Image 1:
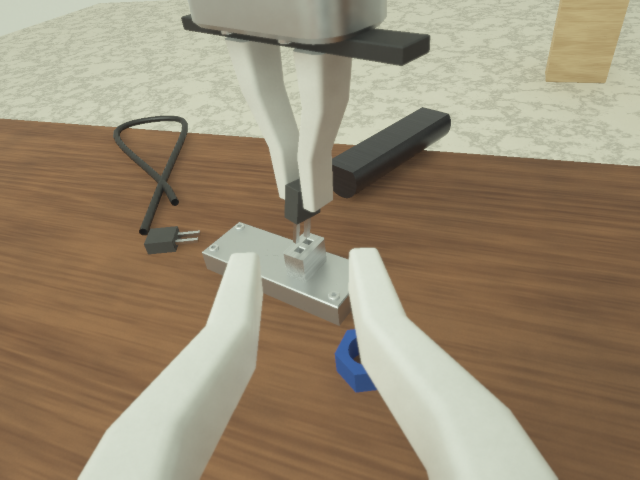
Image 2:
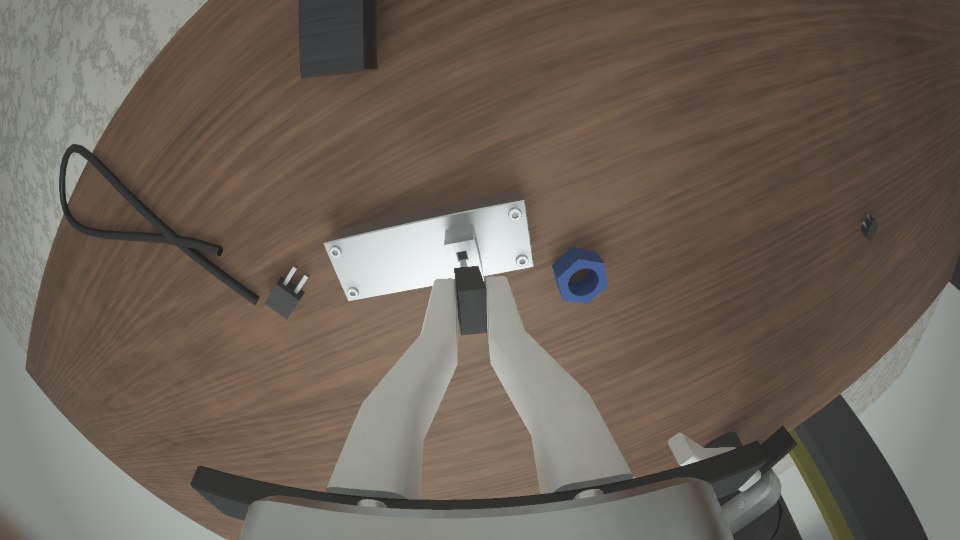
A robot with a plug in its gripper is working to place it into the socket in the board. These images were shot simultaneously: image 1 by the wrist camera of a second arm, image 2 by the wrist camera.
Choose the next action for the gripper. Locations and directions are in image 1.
Swing the plug's rear end 9° left, pivoting on its leading end. Turn it 10° counterclockwise, as seen from its rear end. Shift the plug 0.8 mm right. Then guide it straight in.
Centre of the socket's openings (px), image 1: (303, 245)
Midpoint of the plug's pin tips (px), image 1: (301, 239)
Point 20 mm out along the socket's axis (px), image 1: (299, 215)
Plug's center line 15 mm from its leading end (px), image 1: (302, 215)
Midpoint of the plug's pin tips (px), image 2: (463, 271)
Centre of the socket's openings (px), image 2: (464, 264)
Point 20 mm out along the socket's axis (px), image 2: (464, 290)
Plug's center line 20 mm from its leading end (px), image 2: (468, 293)
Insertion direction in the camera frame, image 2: [-0.05, -0.51, 0.86]
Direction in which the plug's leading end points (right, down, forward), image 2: [-0.13, -0.39, 0.91]
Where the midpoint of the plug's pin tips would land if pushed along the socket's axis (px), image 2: (463, 265)
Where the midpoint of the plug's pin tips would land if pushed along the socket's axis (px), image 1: (302, 245)
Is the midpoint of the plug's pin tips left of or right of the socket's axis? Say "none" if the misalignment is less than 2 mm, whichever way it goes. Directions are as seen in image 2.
none
